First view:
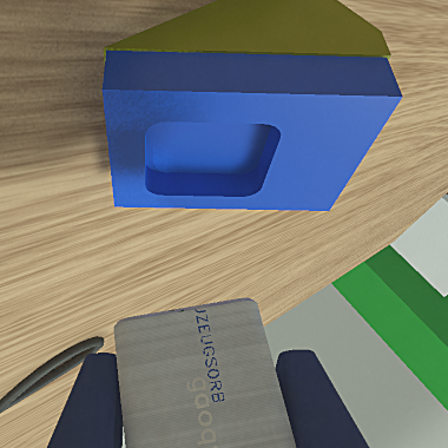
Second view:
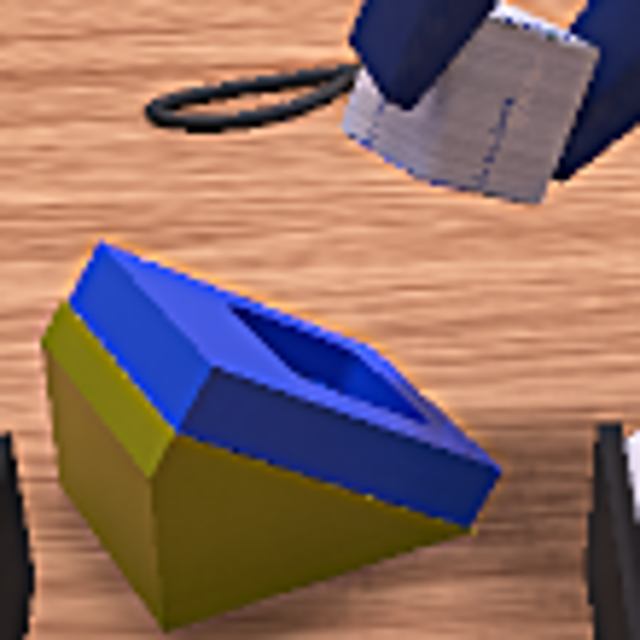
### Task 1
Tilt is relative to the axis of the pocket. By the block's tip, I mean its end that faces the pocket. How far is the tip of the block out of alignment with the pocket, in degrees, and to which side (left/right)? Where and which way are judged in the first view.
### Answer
9 degrees, left

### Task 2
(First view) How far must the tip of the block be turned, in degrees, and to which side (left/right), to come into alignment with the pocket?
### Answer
9 degrees, right

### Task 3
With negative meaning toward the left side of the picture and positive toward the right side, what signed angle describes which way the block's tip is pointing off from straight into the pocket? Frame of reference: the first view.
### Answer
-9°

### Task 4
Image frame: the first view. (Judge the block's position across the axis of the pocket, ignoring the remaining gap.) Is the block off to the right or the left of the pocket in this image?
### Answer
The left

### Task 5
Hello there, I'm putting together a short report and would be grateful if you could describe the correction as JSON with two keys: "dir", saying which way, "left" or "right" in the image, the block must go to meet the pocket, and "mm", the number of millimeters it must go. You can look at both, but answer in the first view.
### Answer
{"dir": "right", "mm": 6.1}

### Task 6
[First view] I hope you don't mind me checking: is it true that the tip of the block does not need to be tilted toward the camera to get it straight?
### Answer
Yes

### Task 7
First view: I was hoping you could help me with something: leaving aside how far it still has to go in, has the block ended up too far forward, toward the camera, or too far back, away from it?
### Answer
back

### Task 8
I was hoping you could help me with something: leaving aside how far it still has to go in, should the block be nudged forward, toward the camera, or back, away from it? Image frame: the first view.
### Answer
forward
